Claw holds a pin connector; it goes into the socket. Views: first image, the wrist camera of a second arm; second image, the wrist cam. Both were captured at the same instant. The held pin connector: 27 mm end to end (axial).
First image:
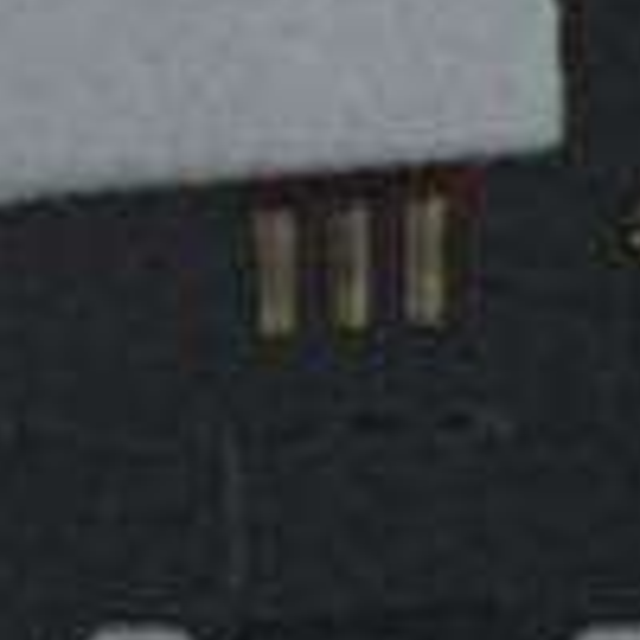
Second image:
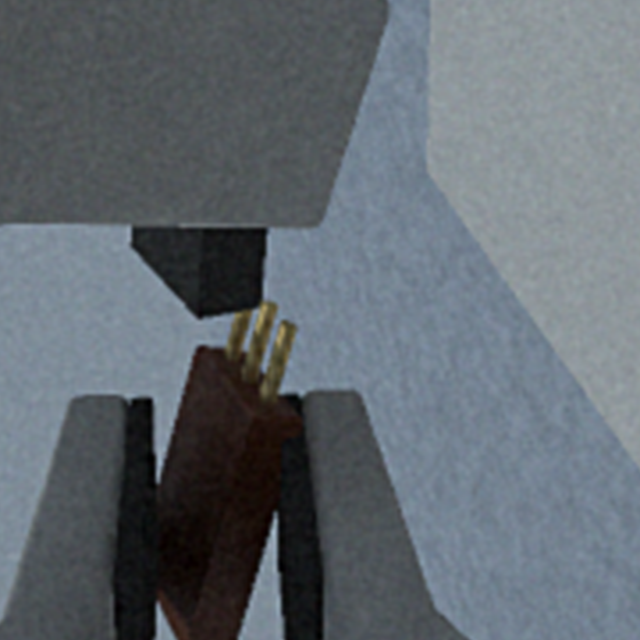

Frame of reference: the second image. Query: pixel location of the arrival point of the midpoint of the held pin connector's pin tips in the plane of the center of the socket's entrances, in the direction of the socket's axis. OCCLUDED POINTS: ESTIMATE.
x=273, y=266
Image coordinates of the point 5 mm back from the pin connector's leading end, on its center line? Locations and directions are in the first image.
x=349, y=221
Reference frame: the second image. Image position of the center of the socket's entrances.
x=193, y=280
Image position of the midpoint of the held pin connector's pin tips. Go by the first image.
x=350, y=321
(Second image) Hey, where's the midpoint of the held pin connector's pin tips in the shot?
x=270, y=304
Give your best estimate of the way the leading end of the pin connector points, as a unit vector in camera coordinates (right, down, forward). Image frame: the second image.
[0.26, -0.95, -0.19]
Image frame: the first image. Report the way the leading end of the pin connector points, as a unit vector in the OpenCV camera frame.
[0.01, 0.95, 0.30]
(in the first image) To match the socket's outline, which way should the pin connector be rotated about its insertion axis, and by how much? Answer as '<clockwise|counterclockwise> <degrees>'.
clockwise 4
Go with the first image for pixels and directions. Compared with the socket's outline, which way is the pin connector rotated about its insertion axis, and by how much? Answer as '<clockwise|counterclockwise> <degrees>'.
counterclockwise 4
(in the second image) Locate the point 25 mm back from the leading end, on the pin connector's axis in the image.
x=189, y=584
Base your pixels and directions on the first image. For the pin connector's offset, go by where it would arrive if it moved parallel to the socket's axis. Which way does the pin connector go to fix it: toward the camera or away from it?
Toward the camera, 7 mm.
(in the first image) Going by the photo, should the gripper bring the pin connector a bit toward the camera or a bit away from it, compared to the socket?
A bit toward the camera, 7 mm.
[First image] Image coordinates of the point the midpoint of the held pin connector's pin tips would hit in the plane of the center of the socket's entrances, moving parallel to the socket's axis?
x=353, y=389
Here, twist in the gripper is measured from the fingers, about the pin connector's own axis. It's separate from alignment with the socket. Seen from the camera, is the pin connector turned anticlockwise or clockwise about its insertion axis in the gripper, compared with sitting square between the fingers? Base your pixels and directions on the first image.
Clockwise
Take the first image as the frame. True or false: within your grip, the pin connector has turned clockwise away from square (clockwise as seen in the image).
True
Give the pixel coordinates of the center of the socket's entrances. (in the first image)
x=370, y=425
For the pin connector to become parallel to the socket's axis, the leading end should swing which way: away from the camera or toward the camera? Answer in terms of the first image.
toward
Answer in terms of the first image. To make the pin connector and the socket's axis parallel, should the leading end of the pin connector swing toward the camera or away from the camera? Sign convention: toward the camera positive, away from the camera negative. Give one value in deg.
12
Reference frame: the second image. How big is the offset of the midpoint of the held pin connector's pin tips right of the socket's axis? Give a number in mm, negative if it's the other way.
6
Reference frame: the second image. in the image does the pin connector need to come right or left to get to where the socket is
left
